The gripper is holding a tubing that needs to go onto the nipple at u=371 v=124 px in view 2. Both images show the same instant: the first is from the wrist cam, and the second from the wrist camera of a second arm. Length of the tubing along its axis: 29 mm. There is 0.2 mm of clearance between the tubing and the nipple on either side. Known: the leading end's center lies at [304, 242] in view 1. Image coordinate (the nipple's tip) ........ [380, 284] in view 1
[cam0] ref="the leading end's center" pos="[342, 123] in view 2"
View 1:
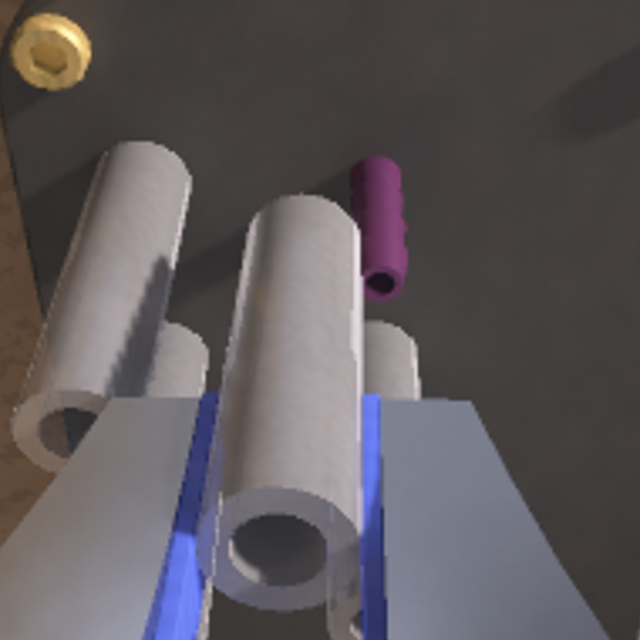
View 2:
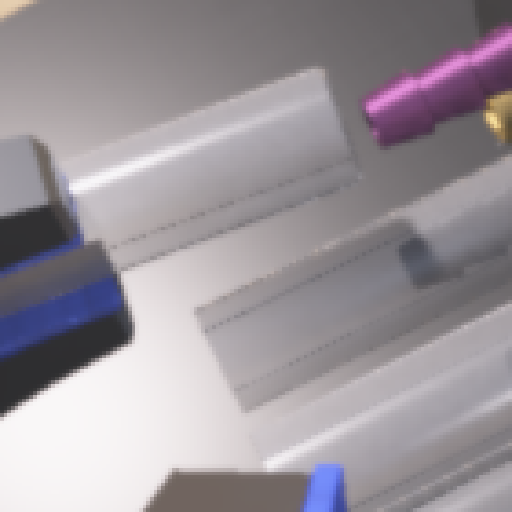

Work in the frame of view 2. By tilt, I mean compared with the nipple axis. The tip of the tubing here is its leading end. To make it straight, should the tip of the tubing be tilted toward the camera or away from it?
The tip should be tilted 4° away from the camera.
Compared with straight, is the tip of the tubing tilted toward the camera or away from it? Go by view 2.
The tip is tilted 4° toward the camera.
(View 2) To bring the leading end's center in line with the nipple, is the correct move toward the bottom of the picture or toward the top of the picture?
Down
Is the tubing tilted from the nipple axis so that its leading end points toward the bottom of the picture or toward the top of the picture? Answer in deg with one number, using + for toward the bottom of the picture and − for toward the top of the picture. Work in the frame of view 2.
5
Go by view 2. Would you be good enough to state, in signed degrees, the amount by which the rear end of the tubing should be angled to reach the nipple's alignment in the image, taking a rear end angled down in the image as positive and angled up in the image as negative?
+5°
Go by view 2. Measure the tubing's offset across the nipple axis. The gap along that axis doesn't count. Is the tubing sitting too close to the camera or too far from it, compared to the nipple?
Too far
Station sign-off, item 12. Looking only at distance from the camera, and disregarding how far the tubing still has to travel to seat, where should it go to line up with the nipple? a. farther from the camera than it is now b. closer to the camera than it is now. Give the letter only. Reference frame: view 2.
b
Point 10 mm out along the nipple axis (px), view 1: [384, 379]
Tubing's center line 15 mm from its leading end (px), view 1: [293, 371]
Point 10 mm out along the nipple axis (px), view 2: [225, 194]
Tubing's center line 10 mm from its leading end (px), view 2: [199, 176]
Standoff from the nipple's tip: 0.0008 m
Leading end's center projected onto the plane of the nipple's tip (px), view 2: [353, 118]
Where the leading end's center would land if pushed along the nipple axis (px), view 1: [304, 236]
